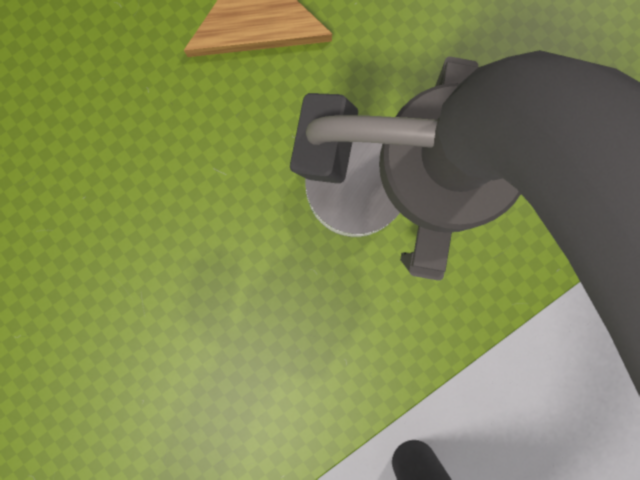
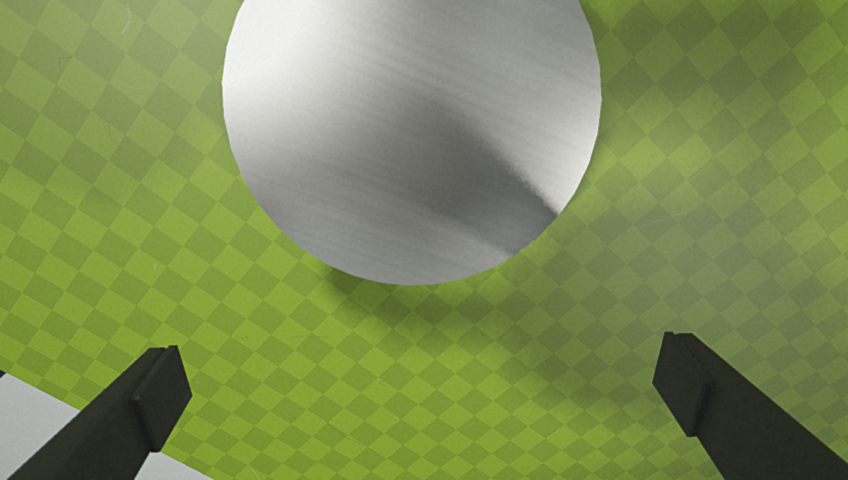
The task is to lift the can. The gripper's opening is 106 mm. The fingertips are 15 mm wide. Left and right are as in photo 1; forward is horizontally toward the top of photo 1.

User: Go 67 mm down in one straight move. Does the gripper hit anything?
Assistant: Yes
